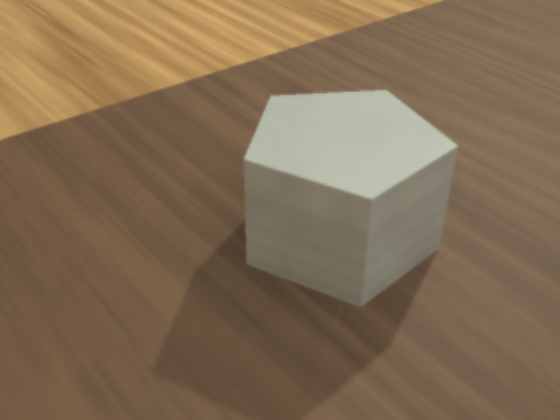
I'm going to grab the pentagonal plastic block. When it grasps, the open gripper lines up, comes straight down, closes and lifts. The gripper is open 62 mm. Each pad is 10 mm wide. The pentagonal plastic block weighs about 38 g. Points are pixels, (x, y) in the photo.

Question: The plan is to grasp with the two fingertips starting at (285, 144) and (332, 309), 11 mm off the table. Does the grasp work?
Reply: Yes
